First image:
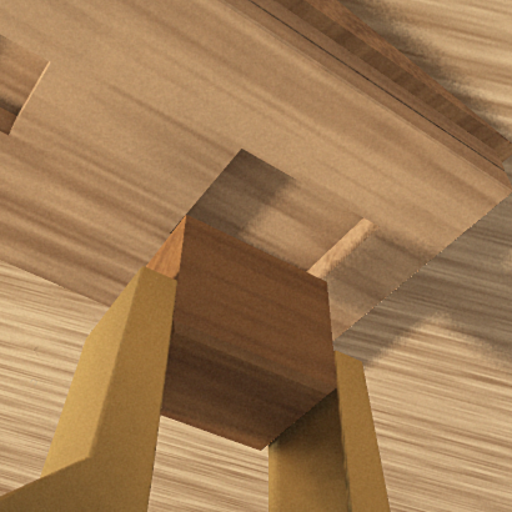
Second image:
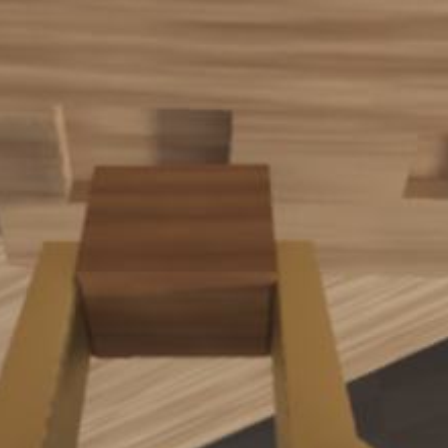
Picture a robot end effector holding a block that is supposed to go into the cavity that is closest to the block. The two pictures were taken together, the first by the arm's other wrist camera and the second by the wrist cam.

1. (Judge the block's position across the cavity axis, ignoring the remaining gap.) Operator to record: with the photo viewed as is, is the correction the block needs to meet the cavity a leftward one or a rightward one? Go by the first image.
Rightward
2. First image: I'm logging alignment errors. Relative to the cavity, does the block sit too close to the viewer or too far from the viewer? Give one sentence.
It sits too close to the viewer.
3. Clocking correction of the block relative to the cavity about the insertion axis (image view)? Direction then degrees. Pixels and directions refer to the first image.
CW 2 deg
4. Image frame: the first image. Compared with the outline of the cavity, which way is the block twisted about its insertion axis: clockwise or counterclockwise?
It's twisted counterclockwise.
